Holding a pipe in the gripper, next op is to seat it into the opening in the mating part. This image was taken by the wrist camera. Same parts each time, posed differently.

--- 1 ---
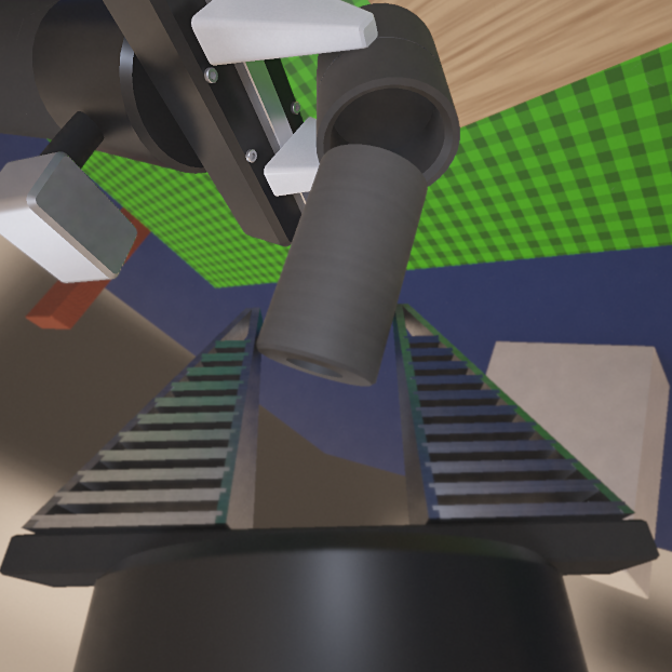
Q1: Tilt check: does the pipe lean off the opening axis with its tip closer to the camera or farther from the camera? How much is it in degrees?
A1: Closer, 17°

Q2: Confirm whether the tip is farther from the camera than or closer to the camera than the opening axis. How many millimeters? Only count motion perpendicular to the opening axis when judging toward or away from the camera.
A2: Closer, 3.0 mm

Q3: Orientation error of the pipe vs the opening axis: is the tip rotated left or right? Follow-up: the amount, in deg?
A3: Right, 21°

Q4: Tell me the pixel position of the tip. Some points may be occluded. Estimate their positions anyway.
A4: (372, 179)

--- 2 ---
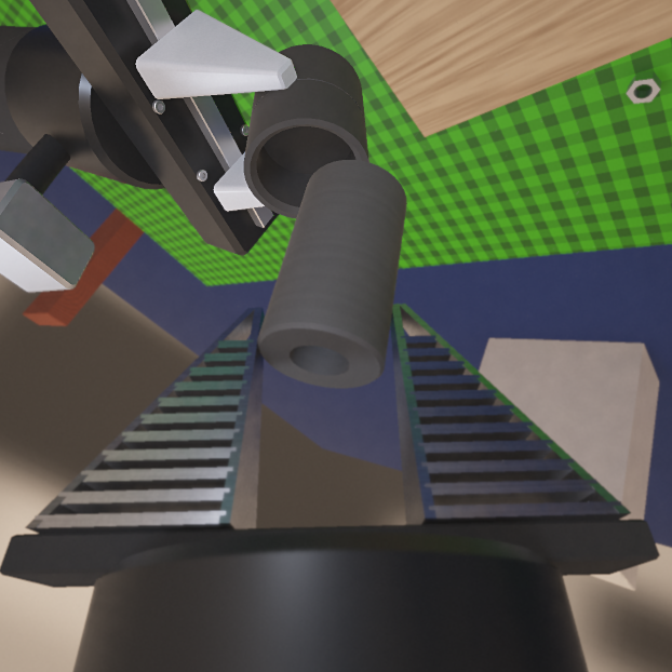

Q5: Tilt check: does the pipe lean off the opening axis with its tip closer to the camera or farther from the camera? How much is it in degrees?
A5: Closer, 2°

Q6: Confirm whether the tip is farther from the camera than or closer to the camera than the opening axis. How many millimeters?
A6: Closer, 8.8 mm

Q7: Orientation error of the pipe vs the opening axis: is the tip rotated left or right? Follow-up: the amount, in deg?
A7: Right, 12°

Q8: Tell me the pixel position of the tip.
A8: (355, 200)

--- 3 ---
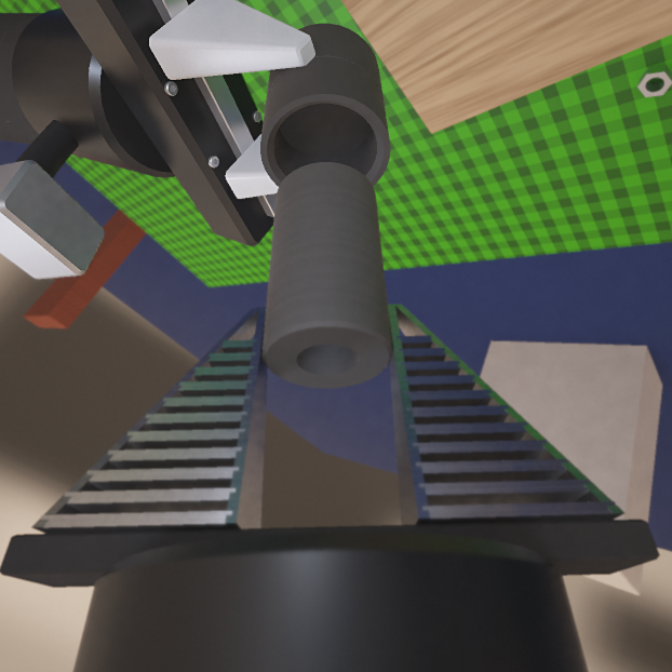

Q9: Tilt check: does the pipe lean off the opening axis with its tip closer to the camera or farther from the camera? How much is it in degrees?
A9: 0°

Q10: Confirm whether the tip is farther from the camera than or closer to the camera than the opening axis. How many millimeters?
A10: 0.0 mm

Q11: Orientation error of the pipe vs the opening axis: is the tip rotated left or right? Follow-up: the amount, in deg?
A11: 0°

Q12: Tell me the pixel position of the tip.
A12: (326, 203)

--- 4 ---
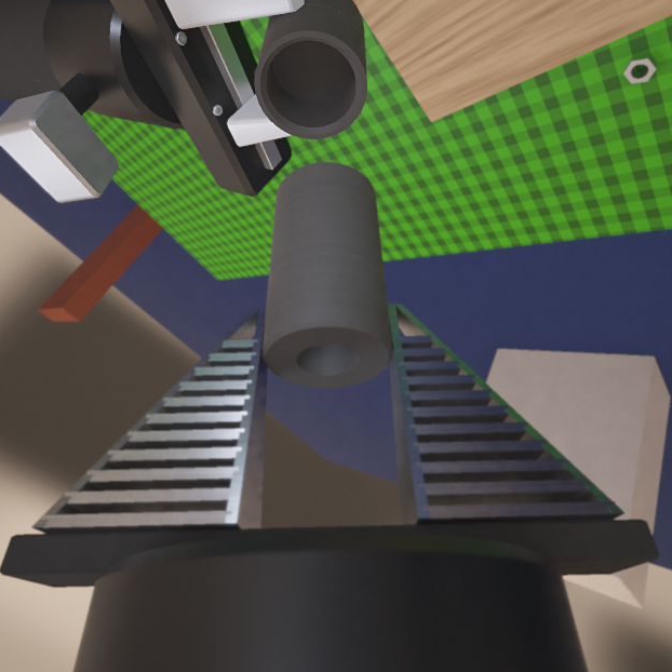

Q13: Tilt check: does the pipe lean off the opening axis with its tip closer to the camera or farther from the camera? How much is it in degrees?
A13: Closer, 1°

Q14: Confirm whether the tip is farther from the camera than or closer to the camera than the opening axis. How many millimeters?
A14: Farther, 1.3 mm

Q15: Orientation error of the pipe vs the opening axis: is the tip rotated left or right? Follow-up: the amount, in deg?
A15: Left, 2°

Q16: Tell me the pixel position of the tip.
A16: (326, 203)

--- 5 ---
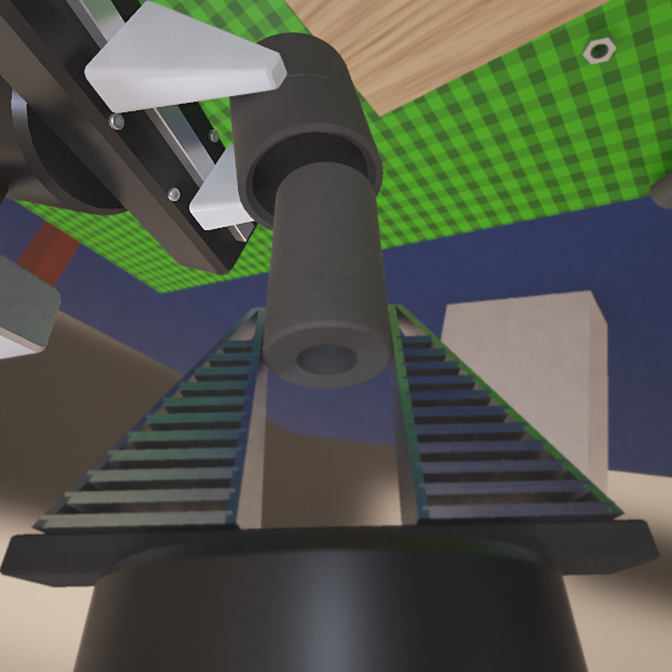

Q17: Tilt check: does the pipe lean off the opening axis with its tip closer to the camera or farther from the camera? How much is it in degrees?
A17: Farther, 4°

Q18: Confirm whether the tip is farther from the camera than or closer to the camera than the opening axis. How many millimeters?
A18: Farther, 5.3 mm

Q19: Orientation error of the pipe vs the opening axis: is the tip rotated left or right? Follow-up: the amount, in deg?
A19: Right, 9°

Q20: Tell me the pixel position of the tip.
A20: (326, 203)

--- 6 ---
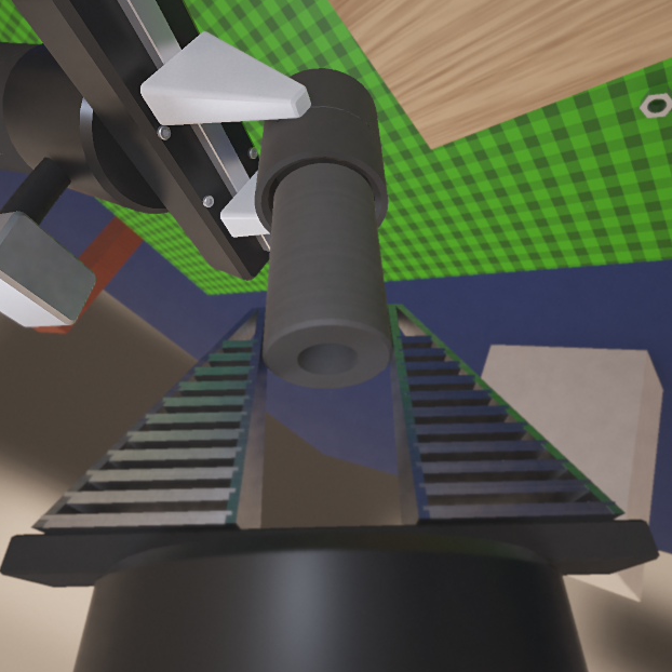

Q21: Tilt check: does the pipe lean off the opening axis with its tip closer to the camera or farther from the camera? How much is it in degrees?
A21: Farther, 1°

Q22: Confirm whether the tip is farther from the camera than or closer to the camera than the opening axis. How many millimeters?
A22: Closer, 7.1 mm

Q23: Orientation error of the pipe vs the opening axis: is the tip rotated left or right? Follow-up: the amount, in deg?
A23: Left, 1°

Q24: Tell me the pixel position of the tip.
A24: (323, 204)
